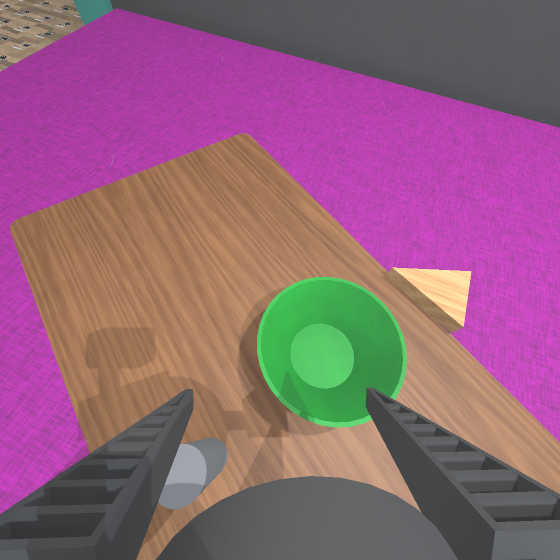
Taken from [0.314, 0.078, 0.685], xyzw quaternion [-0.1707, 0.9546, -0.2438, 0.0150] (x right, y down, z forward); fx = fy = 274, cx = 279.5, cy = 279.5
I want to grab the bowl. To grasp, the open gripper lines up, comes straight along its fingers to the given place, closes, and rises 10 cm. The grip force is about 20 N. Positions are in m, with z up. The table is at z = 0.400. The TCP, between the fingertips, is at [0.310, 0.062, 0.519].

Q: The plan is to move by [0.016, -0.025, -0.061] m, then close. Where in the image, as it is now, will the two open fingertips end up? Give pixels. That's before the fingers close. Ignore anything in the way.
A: [206, 365] and [327, 365]

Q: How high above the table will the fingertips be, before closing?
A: 0.058 m

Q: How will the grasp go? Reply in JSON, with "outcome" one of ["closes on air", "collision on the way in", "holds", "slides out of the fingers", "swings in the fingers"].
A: {"outcome": "closes on air"}
